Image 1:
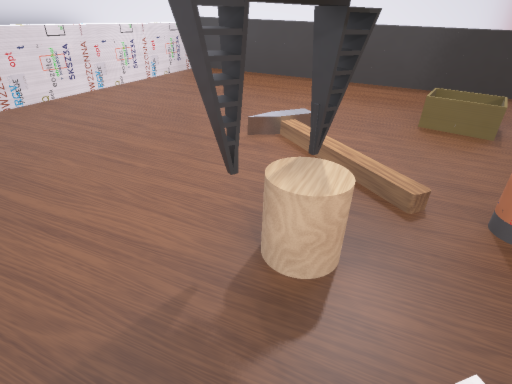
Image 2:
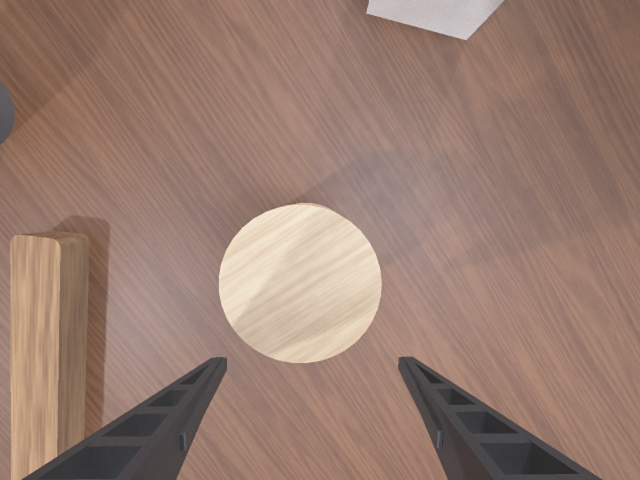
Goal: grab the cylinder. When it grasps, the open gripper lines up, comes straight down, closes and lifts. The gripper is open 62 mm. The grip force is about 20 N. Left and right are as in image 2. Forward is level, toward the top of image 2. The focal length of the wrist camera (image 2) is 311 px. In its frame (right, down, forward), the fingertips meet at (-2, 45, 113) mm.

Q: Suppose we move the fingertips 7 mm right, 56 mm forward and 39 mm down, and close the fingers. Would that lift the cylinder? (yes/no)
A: no

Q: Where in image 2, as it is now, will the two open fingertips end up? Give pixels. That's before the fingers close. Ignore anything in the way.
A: (261, 205) and (394, 206)

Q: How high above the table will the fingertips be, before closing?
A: 20 mm

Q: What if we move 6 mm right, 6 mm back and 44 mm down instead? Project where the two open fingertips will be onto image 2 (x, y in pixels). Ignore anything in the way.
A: (262, 328) and (385, 328)

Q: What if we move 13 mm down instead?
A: (236, 346) and (389, 345)

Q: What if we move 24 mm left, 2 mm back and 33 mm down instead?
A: (195, 330) and (327, 330)

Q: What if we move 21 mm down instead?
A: (240, 337) and (385, 337)
